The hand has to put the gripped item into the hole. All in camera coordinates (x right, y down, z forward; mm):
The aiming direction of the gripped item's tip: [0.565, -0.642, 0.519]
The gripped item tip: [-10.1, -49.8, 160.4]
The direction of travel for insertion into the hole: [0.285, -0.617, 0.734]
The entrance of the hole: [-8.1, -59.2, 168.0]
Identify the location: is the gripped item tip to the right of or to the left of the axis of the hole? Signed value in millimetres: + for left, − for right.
-1.5
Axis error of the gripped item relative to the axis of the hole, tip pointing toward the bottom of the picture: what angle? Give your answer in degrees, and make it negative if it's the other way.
-9.0
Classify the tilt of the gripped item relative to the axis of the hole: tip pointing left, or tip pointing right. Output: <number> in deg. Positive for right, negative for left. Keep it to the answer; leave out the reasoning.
+18.1
